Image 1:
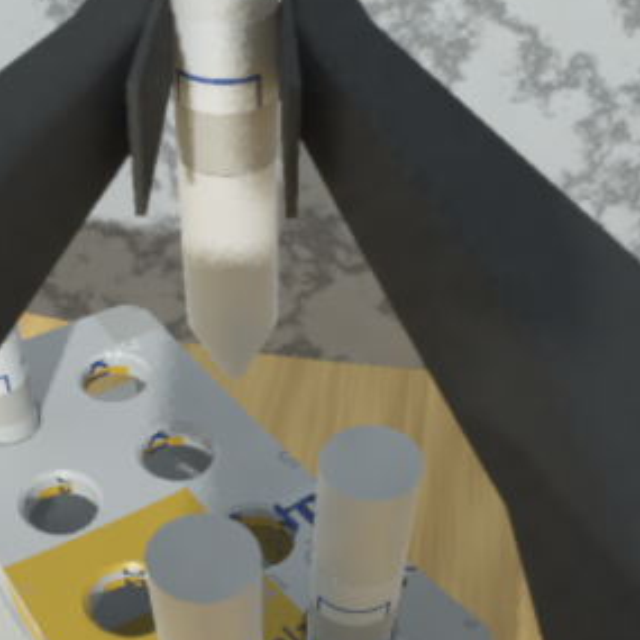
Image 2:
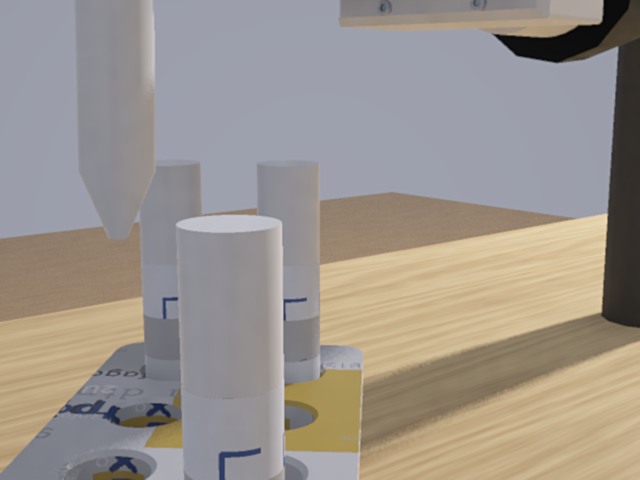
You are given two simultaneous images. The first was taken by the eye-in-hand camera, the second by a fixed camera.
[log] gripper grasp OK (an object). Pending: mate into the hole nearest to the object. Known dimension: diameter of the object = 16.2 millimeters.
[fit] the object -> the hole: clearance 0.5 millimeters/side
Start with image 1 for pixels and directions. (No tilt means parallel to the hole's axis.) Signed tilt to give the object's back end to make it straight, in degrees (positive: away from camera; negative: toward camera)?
+1.5°

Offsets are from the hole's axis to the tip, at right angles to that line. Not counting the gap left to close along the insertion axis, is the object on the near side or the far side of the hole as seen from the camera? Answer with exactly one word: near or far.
far

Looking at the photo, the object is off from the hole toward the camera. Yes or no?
No

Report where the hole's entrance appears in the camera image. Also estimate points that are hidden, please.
(255, 535)

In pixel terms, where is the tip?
(234, 371)

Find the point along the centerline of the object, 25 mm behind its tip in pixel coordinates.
(230, 273)

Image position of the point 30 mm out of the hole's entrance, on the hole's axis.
(254, 450)

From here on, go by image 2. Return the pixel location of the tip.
(118, 237)

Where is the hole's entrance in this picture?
(146, 411)

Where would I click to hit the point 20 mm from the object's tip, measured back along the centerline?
(116, 145)

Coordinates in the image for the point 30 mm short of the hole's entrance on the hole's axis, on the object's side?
(142, 287)

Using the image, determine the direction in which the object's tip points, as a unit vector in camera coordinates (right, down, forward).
[-0.02, 0.99, 0.17]

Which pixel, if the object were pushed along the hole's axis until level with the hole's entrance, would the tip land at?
(126, 427)

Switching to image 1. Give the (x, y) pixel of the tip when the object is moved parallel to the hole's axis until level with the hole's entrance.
(238, 504)
